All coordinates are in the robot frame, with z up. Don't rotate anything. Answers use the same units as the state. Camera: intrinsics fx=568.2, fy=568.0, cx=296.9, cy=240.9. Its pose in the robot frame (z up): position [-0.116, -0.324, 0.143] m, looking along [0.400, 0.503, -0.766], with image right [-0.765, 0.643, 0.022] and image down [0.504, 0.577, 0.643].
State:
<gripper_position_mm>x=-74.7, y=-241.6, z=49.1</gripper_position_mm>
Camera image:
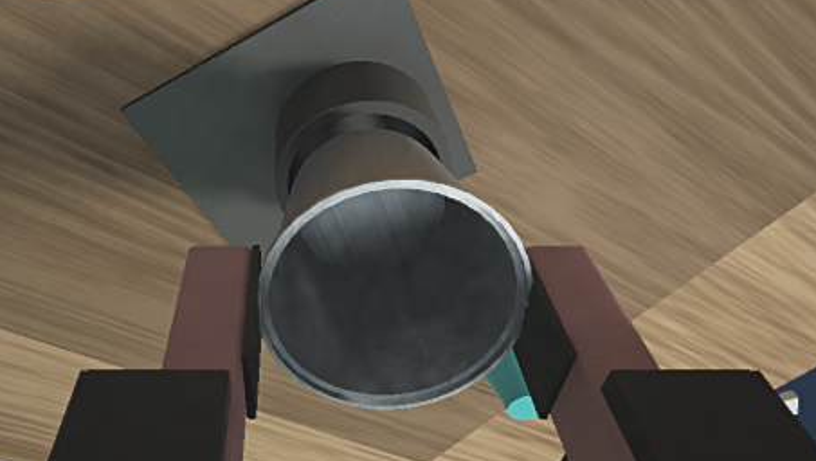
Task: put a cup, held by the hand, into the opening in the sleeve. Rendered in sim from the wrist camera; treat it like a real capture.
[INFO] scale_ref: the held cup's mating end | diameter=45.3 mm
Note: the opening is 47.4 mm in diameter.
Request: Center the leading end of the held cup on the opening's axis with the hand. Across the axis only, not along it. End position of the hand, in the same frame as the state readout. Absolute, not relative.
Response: x=-74.0, y=-240.1, z=49.1
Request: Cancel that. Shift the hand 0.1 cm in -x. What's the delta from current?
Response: x=-1.0, y=0.0, z=0.0
